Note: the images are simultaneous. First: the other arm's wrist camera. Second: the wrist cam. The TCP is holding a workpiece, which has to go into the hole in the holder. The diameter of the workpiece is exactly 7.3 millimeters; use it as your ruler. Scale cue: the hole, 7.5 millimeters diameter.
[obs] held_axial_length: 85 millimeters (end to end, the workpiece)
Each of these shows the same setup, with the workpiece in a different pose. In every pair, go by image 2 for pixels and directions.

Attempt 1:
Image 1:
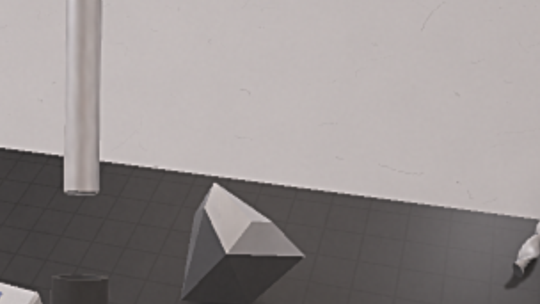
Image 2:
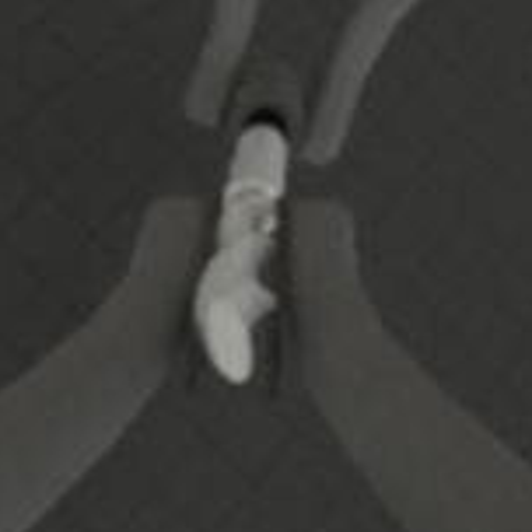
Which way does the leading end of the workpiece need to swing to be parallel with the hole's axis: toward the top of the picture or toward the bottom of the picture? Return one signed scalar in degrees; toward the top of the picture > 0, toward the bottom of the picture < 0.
0

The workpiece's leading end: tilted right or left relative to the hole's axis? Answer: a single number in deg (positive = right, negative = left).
0

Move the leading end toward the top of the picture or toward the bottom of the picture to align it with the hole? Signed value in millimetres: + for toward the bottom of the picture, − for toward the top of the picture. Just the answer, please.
0.0

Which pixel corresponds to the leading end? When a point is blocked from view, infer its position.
[261, 149]

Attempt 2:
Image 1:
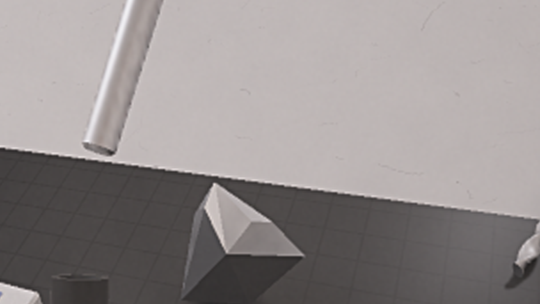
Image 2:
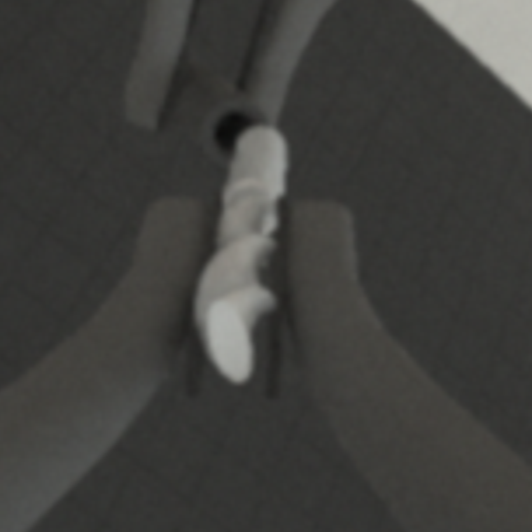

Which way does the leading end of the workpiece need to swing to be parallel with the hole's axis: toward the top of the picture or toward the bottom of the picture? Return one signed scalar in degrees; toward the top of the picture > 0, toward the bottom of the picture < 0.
3

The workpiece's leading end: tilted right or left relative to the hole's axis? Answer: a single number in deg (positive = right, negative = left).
16

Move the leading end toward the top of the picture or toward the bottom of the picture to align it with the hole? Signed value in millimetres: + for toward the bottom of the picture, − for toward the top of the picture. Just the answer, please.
3.4

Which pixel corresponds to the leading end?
[261, 149]

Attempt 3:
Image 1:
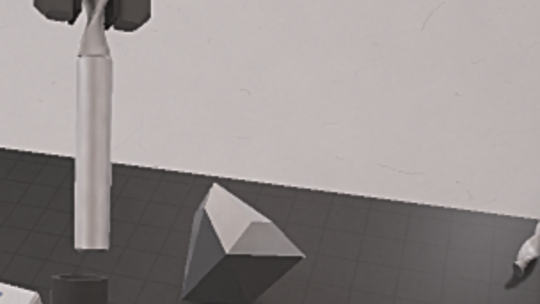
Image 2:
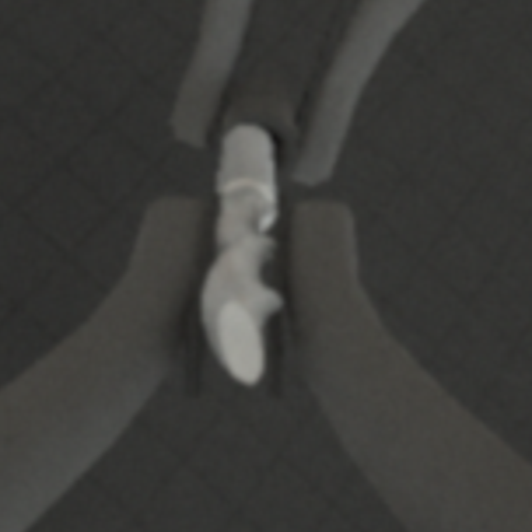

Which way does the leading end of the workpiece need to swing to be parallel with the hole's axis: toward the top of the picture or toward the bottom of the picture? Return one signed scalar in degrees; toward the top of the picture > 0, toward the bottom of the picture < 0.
0

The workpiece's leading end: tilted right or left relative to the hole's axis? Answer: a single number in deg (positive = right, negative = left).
0

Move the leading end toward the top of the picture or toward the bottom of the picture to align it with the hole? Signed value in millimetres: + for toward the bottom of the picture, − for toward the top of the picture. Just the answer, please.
1.7

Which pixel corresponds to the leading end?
[247, 148]

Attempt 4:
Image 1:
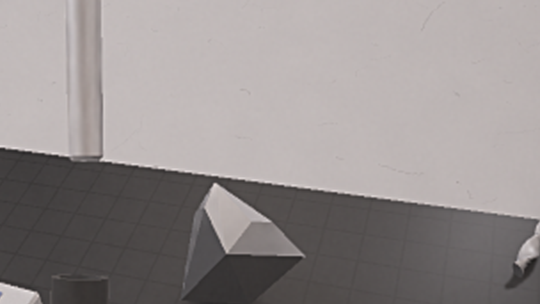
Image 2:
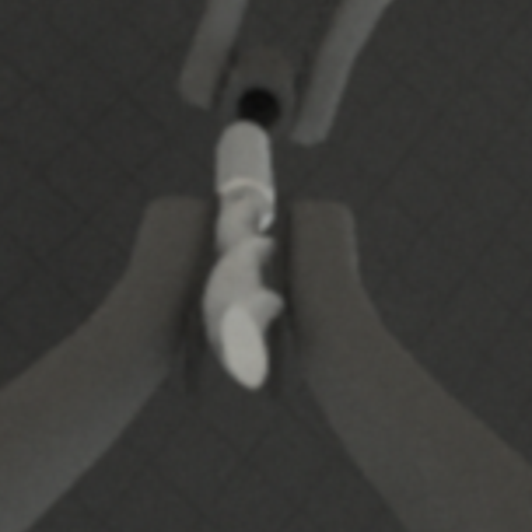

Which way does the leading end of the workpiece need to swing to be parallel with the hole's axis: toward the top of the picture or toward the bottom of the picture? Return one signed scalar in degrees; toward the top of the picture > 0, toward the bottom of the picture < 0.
-1

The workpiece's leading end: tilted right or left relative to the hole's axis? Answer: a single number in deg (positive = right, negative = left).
-2

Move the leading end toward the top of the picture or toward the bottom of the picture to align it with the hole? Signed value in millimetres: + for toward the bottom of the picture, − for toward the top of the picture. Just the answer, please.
-1.6

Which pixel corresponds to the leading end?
[243, 145]
